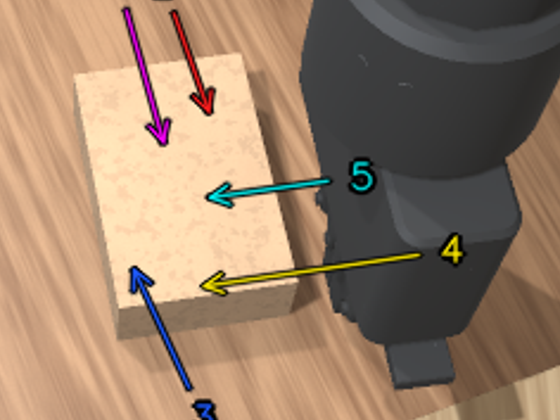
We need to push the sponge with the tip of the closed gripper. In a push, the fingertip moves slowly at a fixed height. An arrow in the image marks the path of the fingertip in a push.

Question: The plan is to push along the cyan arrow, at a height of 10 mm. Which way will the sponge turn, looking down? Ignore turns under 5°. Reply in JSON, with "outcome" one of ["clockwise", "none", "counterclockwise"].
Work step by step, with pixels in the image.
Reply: The push goes from [328, 180] to [210, 197].
In the image, it goes mostly left.
The center of mass is at [180, 193]. Projected to the push's height, it's at [179, 198].
The push's line passes through the center of mass.
Pushing left, through the center of mass, slides it with almost no turn.
Answer: {"outcome": "none"}
